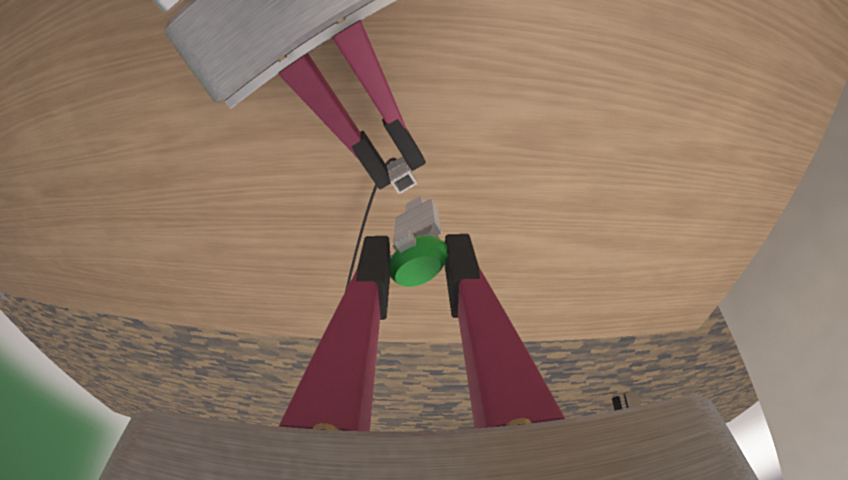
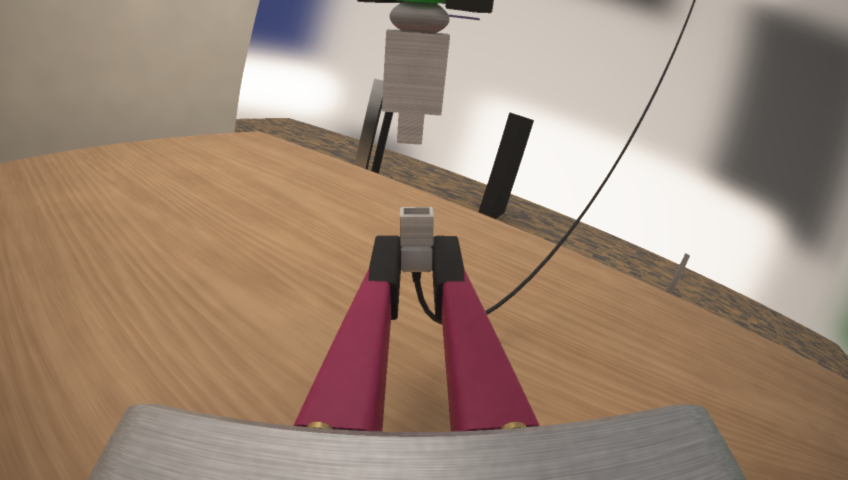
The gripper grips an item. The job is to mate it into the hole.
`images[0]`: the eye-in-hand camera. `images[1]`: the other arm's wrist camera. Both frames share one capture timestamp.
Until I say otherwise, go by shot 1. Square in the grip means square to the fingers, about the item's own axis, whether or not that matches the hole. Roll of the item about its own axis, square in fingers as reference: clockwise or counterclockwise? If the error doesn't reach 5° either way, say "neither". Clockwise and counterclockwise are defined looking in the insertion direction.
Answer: Counterclockwise

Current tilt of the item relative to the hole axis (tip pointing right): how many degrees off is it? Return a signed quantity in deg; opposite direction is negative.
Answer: 7

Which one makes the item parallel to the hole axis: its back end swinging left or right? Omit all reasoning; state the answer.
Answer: Right

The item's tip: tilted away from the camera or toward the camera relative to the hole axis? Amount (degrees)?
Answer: 10° away

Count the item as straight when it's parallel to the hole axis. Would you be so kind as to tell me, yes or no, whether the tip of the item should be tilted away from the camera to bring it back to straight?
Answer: No
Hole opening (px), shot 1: (404, 183)
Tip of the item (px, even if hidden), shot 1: (416, 203)
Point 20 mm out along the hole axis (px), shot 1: (409, 200)
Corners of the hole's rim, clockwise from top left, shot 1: (393, 182), (408, 173), (414, 183), (399, 192)
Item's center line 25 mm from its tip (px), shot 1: (416, 225)
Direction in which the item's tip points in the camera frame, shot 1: [-0.03, -0.46, 0.89]
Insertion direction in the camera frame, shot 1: [-0.19, -0.57, 0.80]
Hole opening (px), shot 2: (416, 211)
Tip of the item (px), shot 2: (409, 140)
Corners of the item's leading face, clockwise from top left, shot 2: (398, 137), (421, 138), (421, 144), (397, 143)
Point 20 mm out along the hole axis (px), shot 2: (417, 158)
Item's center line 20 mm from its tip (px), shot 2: (413, 85)
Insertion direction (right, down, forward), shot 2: [-0.01, 0.91, 0.42]
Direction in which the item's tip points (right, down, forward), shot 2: [-0.09, 0.80, 0.59]
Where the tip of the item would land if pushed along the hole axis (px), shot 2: (409, 210)
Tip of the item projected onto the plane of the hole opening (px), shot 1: (408, 180)

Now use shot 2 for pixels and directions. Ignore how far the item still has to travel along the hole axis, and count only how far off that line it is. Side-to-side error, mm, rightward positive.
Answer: -3 mm

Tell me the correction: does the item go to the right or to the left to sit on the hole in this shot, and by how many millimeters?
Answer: To the right, 3 millimeters
